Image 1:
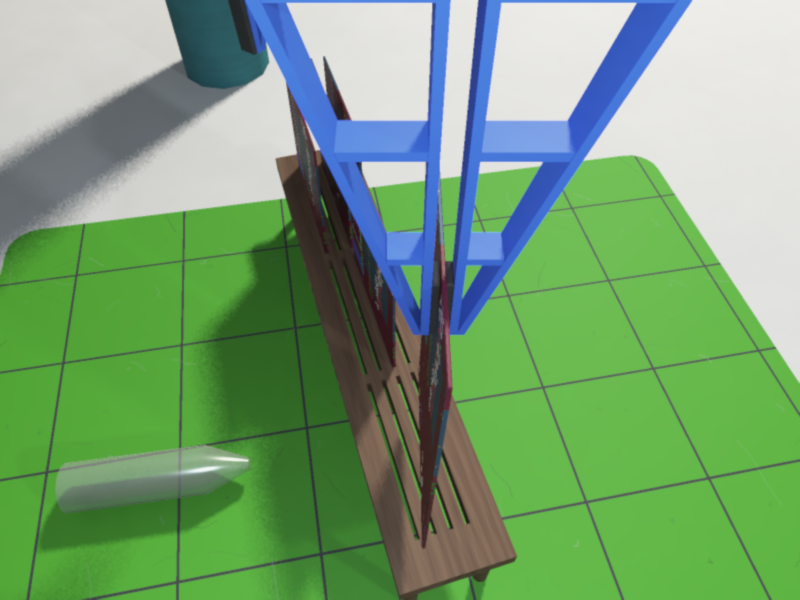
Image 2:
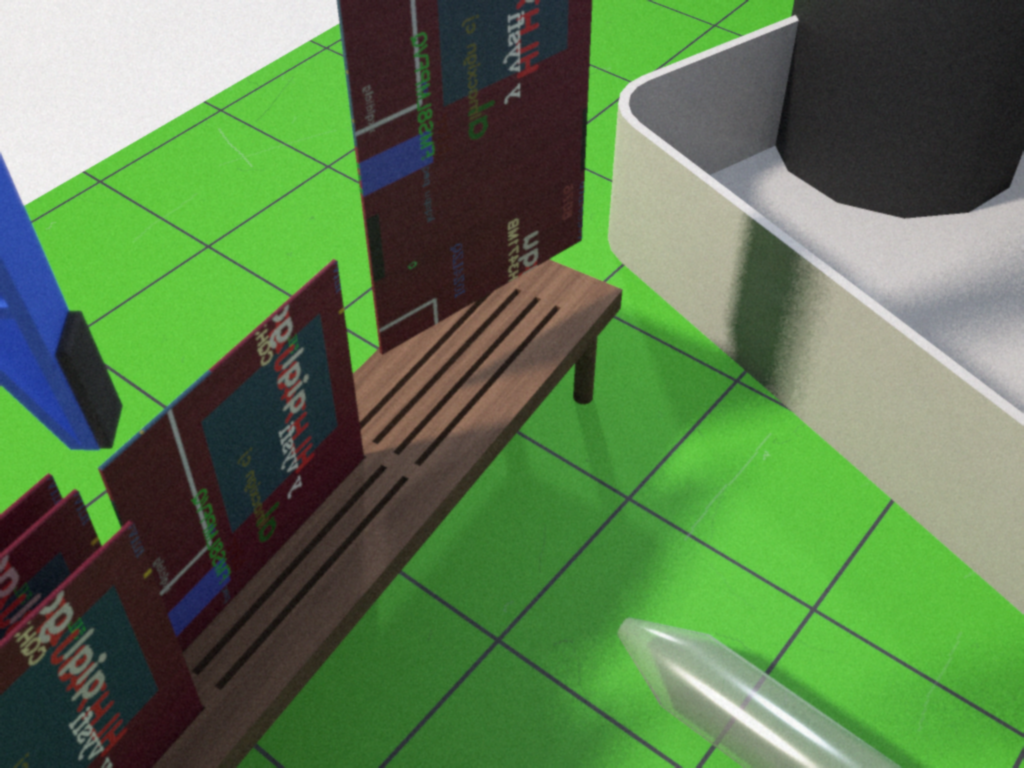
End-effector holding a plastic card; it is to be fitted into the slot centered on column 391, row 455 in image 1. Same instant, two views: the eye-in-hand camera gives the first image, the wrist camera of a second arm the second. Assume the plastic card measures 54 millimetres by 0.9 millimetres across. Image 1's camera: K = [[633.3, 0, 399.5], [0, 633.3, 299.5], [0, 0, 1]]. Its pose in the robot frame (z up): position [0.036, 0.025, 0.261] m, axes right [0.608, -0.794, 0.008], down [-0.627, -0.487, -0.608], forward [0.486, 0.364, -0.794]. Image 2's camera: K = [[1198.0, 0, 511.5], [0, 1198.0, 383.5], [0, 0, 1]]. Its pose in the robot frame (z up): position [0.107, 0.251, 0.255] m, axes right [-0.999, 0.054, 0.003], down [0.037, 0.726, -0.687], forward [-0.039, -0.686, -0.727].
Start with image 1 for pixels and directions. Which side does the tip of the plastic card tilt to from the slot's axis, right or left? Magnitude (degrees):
left, 1°
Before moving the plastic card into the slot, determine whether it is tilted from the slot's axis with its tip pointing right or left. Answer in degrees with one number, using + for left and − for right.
+1
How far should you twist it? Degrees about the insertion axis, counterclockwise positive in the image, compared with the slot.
+17
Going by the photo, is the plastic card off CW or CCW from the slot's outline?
It's off 17° CW.
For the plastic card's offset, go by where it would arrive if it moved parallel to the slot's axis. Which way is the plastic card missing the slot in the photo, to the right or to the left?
It's missing it to the right.
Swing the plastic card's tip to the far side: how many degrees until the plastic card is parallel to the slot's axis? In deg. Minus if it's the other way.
0
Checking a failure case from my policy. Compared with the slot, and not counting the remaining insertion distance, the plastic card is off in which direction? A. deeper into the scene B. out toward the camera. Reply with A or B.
B
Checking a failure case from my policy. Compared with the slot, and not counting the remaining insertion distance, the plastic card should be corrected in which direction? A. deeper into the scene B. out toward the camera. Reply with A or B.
A
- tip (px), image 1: (421, 453)
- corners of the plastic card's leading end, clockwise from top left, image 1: (418, 378), (421, 378), (424, 543), (421, 543)
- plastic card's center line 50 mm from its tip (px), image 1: (431, 363)
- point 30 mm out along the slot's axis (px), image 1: (390, 411)
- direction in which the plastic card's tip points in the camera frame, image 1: [-0.02, 0.61, 0.79]
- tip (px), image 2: (485, 294)
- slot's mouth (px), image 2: (492, 380)
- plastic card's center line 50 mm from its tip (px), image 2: (479, 85)
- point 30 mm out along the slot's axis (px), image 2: (490, 273)
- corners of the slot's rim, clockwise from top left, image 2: (553, 307), (559, 309), (422, 463), (416, 460)
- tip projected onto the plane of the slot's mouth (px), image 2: (486, 345)
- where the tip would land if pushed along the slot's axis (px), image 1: (419, 473)
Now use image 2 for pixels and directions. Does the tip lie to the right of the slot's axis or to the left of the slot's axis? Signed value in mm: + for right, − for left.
-1.1
